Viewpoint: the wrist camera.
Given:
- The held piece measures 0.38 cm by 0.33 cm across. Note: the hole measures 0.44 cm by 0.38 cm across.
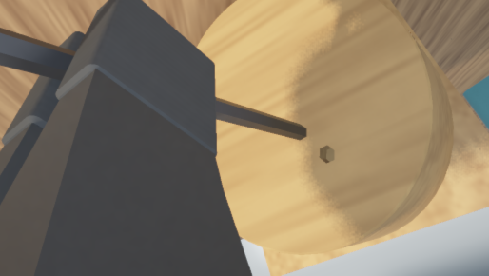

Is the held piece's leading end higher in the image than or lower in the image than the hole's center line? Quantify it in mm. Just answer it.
3.5 mm higher

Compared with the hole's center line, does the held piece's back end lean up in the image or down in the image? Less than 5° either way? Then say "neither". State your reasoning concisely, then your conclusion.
Tip at [300, 132]
50 mm back along its center line: [155, 90]
If it were straight, that would be at [155, 90]
The difference has a component of 0.0 px up in the image
At about 6.85 px/mm, that's 0.0 / 6.85 = 0.0 mm
Its back end leans asin(0.0 / 50) = 0° that way
Answer: neither

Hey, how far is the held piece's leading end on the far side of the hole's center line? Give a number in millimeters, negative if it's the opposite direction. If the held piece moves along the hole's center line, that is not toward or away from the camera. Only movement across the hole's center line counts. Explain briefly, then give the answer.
Tip at [300, 132], hole at [326, 154]
Gap along the axis ≈ 8.6 mm
Pushed straight in, it lands at [314, 136]
Its miss has a component of 14.5 px away from the camera
Scale that way ≈ 3.82 px/mm
Offset = 14.5 / 3.82 = 3.8 mm
Answer: +3.8

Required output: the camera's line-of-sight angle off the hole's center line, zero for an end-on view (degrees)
22

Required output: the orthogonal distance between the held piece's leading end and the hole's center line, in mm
5.2
